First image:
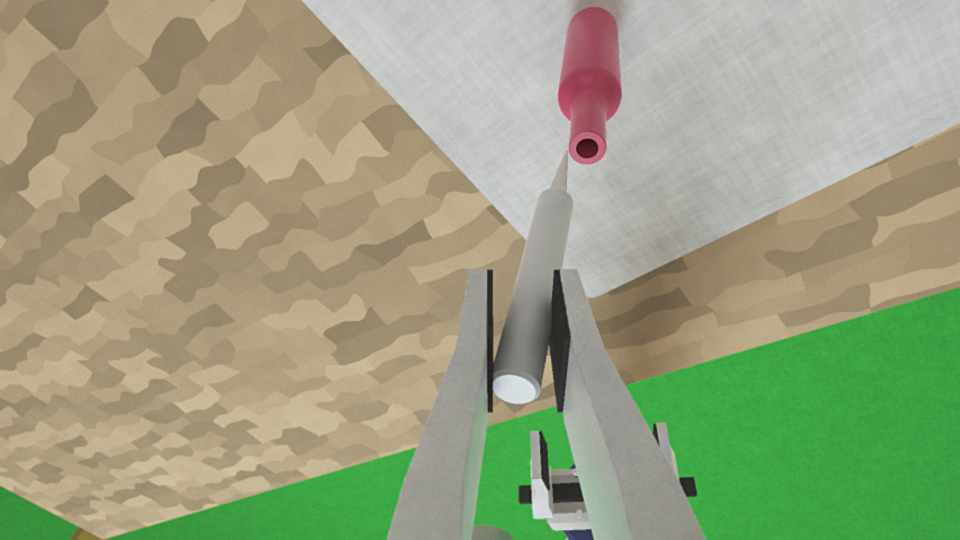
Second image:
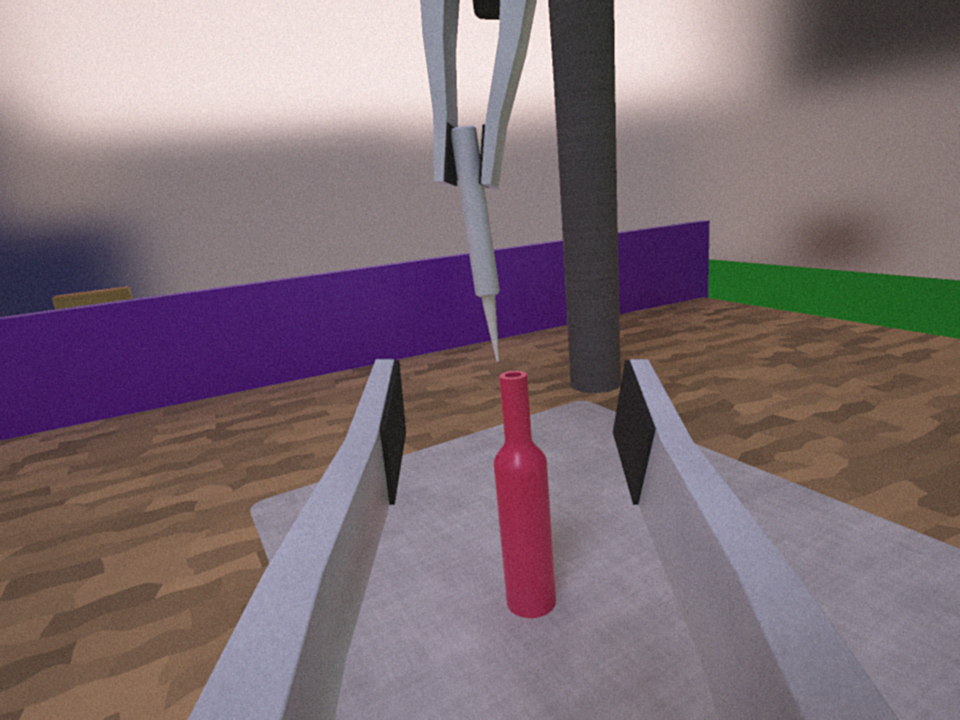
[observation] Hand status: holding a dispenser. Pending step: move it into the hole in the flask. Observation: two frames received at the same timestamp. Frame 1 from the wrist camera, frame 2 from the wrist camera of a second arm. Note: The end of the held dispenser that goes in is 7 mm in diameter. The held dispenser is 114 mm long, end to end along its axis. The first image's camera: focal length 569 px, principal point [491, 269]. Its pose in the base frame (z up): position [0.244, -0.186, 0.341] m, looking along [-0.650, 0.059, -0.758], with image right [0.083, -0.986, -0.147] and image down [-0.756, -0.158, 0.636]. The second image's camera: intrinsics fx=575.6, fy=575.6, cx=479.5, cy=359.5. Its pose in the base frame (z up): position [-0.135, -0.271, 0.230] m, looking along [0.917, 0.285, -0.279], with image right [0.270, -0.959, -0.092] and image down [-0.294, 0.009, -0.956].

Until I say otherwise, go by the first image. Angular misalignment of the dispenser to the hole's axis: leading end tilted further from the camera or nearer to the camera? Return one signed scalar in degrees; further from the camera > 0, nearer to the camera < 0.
0

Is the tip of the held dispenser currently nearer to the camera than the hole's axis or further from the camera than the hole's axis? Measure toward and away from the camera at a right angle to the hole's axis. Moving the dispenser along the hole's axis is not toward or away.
Nearer

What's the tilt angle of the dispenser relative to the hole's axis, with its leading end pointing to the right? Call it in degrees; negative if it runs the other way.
3

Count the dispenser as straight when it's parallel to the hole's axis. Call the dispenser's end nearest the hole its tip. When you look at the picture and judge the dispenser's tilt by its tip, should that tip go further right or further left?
The tip should go further left.

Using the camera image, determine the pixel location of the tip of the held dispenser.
[566, 151]

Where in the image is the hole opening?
[587, 148]

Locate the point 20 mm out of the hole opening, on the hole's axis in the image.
[586, 174]

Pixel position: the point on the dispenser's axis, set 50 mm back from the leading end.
[549, 228]

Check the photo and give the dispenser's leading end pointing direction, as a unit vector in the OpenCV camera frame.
[0.21, -0.63, 0.75]

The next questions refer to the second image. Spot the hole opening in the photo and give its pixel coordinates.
[513, 374]

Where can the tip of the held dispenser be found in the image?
[497, 360]

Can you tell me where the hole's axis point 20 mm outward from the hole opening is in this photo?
[510, 337]

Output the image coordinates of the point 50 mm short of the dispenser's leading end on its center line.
[483, 264]

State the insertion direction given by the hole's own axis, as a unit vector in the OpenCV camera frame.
[0.09, 0.96, 0.28]

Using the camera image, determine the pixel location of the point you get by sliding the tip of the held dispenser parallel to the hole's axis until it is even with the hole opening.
[498, 374]

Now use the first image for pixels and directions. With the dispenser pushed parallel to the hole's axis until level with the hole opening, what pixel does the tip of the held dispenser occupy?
[567, 142]
